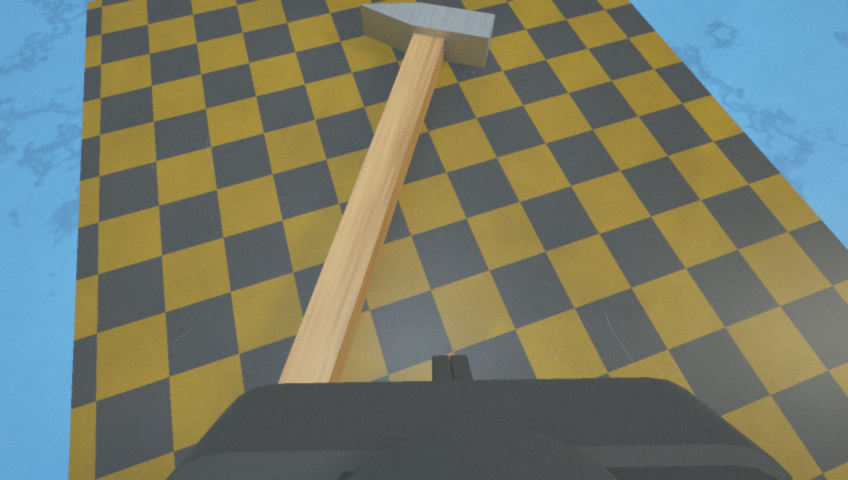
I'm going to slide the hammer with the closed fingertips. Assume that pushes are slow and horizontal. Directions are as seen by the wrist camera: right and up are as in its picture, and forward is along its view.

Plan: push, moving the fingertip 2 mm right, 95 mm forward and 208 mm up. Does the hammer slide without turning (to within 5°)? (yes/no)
no

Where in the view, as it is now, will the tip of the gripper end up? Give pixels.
(443, 15)

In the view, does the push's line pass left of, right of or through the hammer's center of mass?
Right of it

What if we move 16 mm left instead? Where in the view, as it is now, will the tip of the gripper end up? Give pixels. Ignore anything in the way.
(411, 375)

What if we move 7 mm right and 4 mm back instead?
(467, 378)

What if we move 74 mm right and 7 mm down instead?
(625, 391)

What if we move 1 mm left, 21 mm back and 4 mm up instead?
(451, 384)

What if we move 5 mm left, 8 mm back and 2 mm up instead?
(439, 377)
